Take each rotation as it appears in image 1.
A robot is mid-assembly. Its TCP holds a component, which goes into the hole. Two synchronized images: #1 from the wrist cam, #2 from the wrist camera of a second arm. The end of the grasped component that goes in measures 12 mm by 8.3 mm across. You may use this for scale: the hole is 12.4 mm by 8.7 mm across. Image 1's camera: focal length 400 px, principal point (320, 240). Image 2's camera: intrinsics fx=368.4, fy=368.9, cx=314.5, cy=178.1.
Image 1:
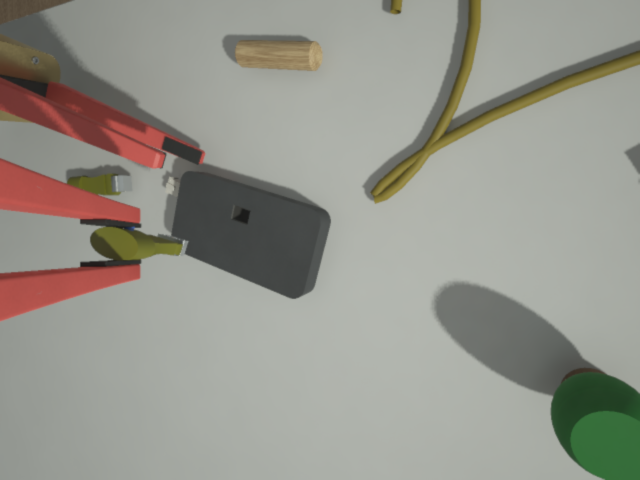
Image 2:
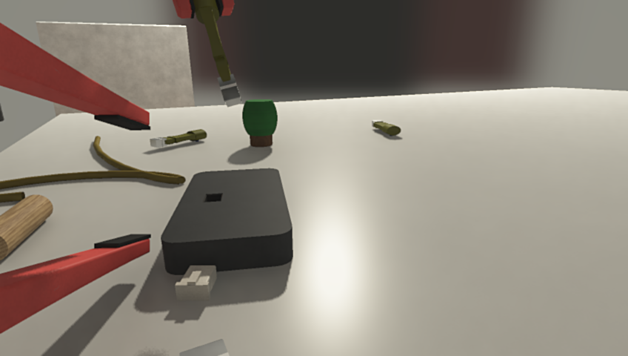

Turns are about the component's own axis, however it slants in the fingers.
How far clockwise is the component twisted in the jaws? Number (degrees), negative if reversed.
+18
